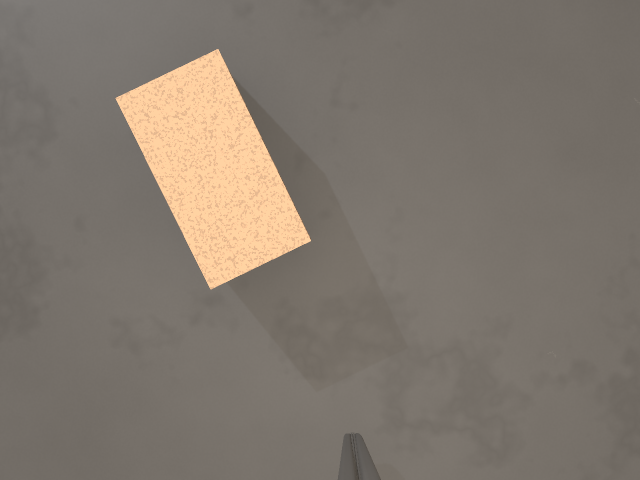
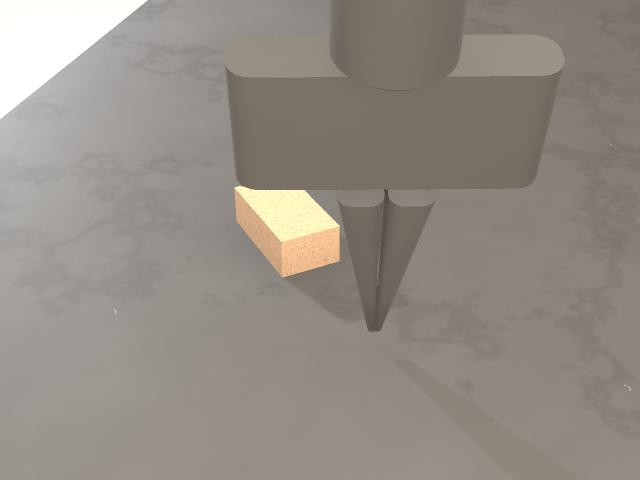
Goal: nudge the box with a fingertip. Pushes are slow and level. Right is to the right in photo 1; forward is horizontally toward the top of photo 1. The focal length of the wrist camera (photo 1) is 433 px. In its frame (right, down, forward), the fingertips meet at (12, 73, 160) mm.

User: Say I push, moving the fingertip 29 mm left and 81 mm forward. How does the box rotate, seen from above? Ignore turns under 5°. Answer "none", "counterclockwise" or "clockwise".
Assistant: counterclockwise
